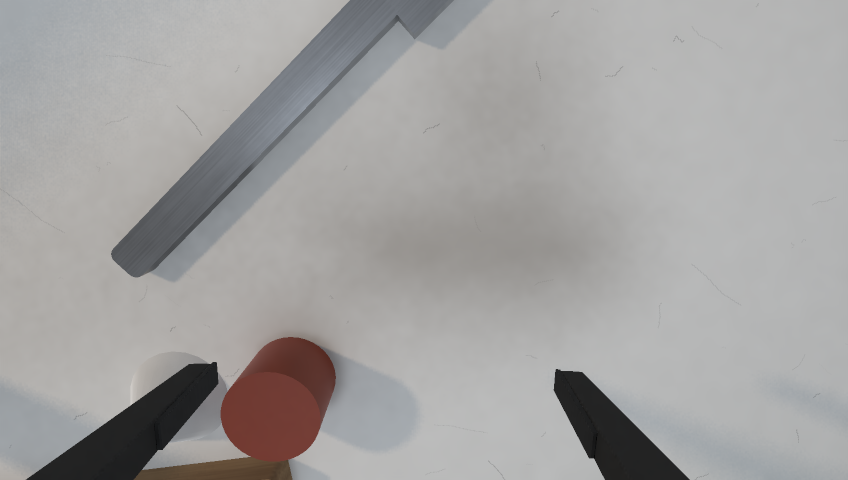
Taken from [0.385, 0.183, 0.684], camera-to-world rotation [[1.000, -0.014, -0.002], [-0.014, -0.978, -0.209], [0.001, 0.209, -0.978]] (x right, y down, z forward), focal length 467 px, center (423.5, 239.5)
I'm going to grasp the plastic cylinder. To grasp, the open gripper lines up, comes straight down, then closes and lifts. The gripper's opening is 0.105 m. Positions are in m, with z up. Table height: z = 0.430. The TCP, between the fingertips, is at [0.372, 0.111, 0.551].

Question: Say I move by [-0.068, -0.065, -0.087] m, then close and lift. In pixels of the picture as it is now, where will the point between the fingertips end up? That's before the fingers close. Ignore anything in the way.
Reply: [273, 409]

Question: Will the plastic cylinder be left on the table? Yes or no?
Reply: No
